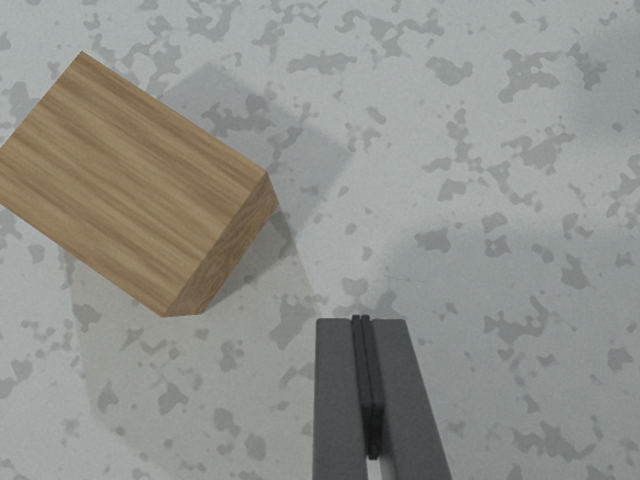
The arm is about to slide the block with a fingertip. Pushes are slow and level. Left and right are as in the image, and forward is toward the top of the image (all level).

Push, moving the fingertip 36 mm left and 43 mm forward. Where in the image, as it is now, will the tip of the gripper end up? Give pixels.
(218, 171)

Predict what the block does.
It slides, and turns counterclockwise by about 25° (seen from above).

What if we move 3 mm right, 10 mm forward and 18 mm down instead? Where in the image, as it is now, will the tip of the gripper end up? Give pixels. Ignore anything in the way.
(362, 297)

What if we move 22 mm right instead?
(449, 339)
